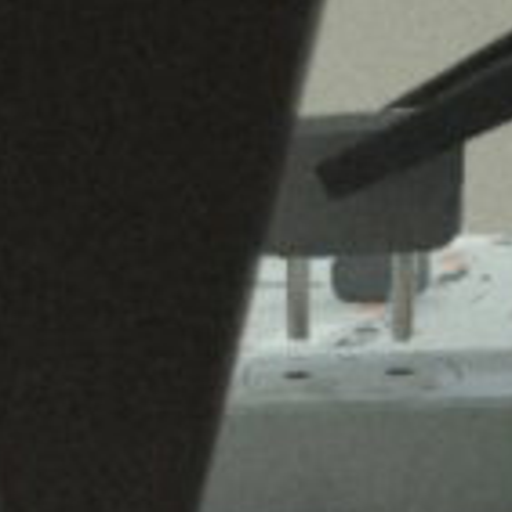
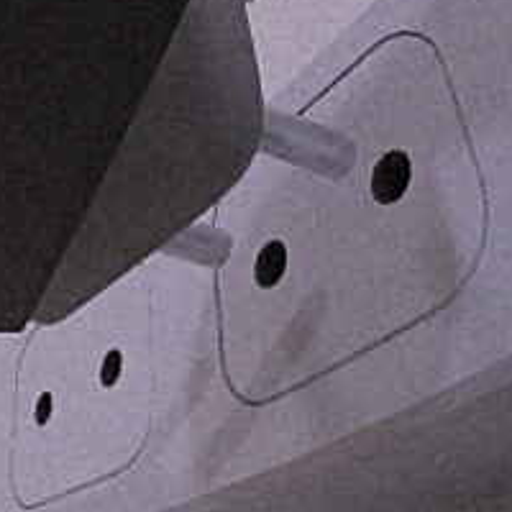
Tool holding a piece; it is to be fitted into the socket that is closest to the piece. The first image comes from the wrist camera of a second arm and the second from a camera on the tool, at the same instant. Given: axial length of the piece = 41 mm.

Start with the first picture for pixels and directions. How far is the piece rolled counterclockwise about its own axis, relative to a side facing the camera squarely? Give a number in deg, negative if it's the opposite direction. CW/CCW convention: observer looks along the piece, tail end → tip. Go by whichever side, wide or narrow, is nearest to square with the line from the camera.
3.0

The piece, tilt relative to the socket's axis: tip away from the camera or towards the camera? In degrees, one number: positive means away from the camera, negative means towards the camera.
0.1

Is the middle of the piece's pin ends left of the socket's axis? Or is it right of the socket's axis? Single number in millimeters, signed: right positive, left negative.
0.1
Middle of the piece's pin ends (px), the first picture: [349, 337]
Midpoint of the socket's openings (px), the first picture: [349, 373]
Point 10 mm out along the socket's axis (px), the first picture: [349, 321]
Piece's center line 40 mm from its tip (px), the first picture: [354, 117]
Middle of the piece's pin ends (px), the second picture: [280, 208]
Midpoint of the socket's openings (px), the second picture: [327, 223]
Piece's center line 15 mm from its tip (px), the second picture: [161, 167]
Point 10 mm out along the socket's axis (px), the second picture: [257, 199]
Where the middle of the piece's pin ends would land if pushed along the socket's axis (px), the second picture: [328, 224]
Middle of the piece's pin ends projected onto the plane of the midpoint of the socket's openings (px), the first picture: [349, 373]
